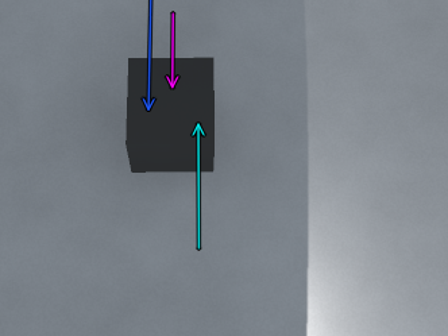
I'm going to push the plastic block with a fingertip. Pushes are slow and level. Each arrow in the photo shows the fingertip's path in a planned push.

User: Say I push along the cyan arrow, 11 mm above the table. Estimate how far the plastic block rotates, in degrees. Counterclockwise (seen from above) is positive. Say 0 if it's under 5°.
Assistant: 20

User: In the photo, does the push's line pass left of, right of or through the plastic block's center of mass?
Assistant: Right of it

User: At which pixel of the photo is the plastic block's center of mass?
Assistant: [171, 116]

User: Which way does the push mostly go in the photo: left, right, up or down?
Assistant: up
